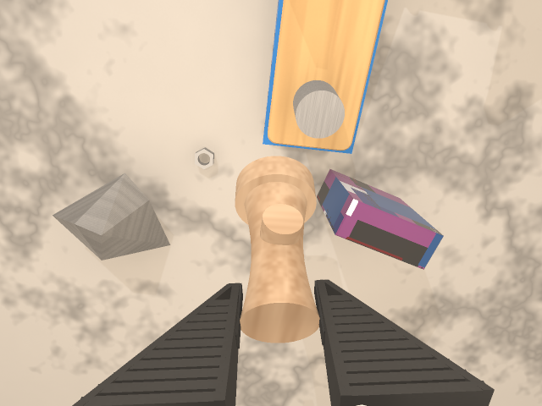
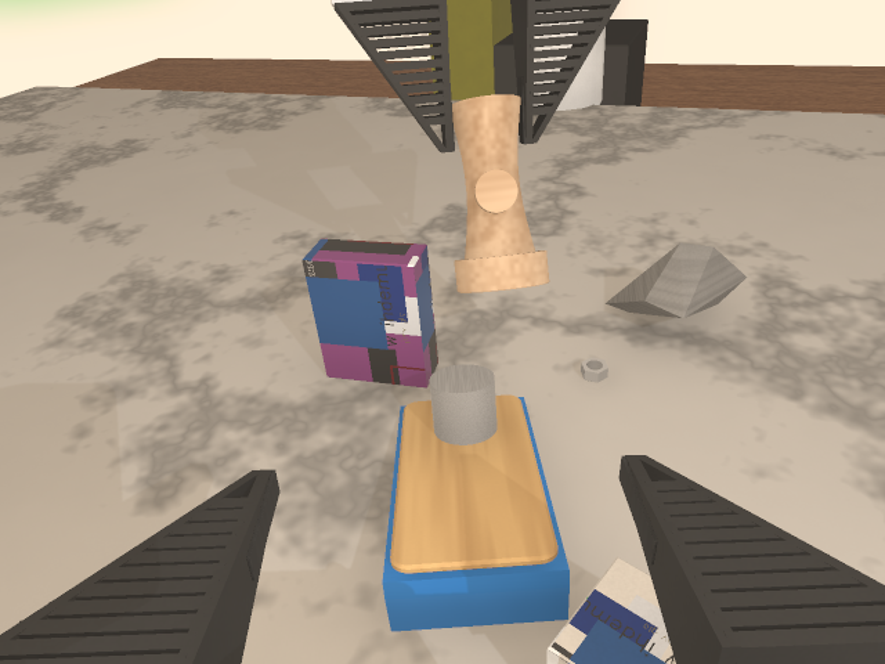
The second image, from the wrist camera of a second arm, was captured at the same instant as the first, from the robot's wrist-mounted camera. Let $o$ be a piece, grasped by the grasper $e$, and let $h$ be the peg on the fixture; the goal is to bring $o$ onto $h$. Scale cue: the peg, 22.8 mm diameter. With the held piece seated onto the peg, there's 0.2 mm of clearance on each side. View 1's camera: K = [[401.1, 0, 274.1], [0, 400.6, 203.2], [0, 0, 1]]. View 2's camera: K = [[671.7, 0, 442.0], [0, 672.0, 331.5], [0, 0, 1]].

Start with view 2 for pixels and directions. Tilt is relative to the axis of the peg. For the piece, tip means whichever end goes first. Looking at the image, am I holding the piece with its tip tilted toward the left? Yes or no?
No

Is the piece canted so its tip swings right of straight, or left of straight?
Right

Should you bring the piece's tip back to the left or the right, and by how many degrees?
The left, 3°

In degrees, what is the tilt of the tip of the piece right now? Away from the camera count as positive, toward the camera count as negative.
-15°

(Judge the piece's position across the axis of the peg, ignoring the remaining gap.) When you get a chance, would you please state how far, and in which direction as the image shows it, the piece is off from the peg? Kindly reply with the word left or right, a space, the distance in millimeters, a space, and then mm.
right 17 mm

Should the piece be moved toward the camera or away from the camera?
toward the camera

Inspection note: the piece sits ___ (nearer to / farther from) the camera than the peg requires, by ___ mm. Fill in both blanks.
Farther from, 28 mm

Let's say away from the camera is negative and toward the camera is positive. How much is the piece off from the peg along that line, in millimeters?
-28 mm
